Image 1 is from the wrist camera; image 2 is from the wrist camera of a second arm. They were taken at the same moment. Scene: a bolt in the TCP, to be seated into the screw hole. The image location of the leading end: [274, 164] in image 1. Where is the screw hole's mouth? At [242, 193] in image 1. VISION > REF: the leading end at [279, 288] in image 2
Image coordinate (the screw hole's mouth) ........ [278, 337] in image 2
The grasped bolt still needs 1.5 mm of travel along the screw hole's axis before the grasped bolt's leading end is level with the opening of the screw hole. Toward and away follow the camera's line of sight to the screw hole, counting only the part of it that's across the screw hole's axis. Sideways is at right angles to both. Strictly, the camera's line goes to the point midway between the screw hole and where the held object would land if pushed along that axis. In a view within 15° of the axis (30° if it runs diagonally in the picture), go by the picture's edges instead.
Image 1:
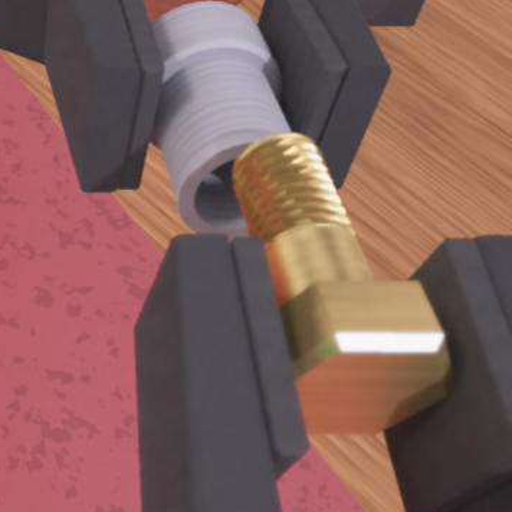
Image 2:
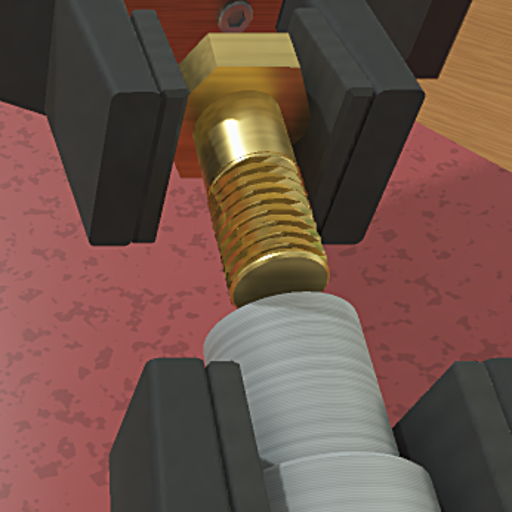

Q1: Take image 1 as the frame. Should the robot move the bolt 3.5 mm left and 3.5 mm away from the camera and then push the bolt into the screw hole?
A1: Yes. It's already straight, so go ahead.
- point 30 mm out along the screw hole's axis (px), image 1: [342, 460]
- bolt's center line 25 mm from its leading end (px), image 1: [357, 391]
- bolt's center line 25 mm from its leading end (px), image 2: [226, 90]
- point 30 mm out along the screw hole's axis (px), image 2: [220, 96]
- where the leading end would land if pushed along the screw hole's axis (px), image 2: [283, 302]
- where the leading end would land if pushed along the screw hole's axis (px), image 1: [270, 154]
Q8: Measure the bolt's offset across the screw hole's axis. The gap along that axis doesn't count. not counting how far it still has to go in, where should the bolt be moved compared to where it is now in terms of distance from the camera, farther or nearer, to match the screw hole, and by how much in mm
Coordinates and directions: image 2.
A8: farther, 4.9 mm
